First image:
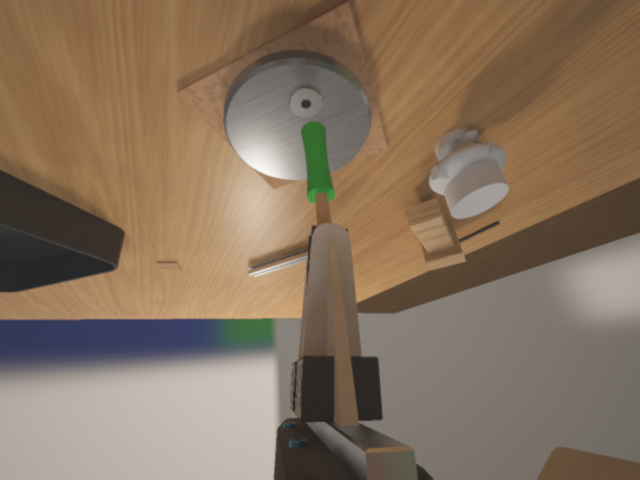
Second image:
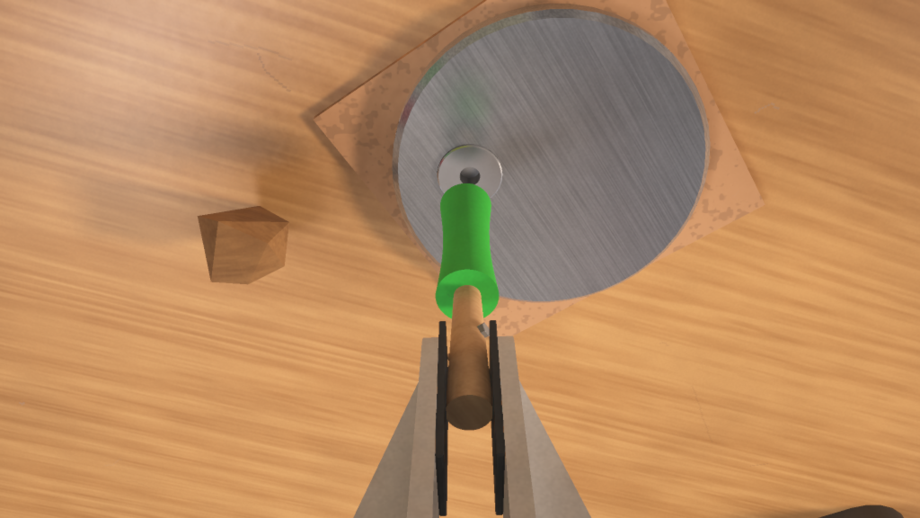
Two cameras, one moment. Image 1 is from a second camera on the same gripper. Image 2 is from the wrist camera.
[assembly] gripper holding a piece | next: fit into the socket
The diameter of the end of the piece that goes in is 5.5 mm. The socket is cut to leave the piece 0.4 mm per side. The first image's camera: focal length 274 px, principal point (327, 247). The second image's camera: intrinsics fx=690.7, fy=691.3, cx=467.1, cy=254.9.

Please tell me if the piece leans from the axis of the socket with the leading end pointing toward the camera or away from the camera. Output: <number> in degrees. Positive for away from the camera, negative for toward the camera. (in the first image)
0.0
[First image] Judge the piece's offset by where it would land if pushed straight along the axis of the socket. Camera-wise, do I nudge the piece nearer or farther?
farther
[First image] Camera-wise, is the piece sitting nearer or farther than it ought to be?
nearer
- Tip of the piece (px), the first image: (312, 124)
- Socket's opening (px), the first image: (306, 104)
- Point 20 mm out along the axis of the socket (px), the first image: (308, 128)
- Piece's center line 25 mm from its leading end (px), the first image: (316, 159)
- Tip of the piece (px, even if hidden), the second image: (465, 197)
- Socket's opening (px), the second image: (469, 176)
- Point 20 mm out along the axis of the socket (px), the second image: (470, 206)
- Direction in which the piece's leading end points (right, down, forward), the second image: [-0.01, -0.52, 0.86]
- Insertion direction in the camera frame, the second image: [-0.01, -0.52, 0.86]
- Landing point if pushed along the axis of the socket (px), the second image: (465, 170)
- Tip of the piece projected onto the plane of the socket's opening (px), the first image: (309, 102)
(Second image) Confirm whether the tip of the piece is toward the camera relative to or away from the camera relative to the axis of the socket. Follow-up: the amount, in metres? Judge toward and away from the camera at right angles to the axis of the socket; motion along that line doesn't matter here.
0.0021 m toward
